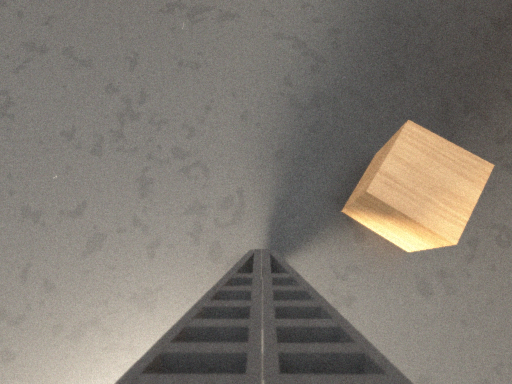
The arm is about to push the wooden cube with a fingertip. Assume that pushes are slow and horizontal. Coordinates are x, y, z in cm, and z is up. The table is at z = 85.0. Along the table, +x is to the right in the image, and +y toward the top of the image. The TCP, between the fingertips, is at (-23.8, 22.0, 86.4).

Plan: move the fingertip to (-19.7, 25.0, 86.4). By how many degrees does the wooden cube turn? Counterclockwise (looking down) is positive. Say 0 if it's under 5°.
-18
